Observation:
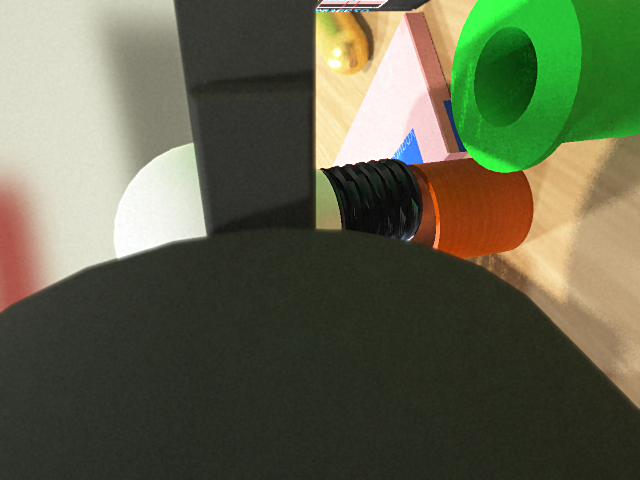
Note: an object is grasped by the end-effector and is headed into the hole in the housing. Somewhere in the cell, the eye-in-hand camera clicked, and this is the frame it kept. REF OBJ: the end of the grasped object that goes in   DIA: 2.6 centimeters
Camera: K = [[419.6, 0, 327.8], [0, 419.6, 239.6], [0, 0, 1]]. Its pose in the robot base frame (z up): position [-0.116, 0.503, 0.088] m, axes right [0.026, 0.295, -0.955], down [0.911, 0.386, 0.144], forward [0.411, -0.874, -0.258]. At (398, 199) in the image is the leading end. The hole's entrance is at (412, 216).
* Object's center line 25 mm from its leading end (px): (323, 214)
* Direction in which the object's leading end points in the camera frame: [0.90, -0.20, 0.39]
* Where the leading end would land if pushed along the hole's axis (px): (407, 198)
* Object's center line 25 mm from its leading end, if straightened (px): (318, 210)

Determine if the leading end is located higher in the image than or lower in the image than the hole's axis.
Higher

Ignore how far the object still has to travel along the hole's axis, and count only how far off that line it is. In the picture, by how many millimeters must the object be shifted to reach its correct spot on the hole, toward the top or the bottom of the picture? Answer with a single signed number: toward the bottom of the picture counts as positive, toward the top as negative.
+5 mm

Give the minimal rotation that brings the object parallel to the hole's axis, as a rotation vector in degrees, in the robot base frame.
[9, 0, 0]

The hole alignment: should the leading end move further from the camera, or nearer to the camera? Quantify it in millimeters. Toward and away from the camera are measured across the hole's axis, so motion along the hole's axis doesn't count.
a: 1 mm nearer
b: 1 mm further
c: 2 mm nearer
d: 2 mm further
c

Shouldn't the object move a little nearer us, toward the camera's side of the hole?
Yes

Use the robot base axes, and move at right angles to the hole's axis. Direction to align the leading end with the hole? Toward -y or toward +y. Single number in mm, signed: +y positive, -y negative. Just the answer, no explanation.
4

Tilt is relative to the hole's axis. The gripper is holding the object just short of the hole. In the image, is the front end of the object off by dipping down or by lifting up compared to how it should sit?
up

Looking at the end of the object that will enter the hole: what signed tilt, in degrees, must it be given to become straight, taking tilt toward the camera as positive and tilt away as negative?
8°

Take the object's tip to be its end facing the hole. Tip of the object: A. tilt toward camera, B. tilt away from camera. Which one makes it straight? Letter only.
A
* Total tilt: 9 deg
